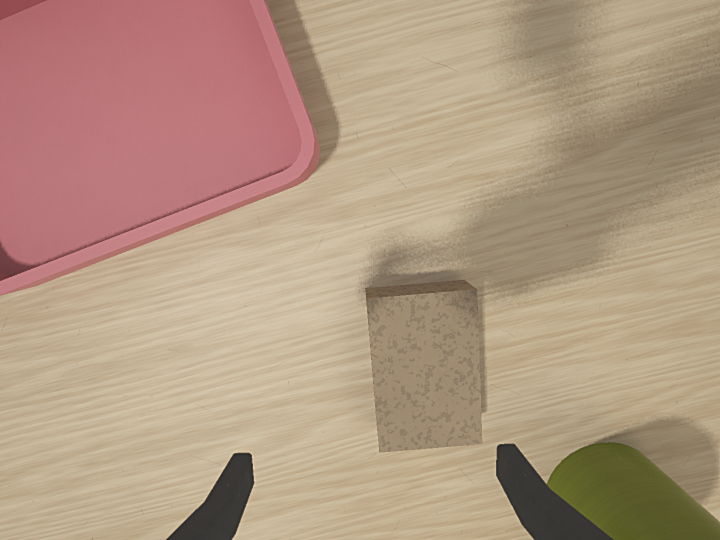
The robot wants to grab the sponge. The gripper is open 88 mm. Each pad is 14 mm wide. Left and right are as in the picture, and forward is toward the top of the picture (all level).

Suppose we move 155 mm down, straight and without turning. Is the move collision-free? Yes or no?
No

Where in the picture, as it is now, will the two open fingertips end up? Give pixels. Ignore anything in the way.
(306, 330) and (423, 326)

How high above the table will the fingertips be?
-25 mm

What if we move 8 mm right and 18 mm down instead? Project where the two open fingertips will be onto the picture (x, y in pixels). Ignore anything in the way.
(284, 439) and (500, 432)

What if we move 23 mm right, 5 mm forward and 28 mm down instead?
(323, 415) and (528, 408)
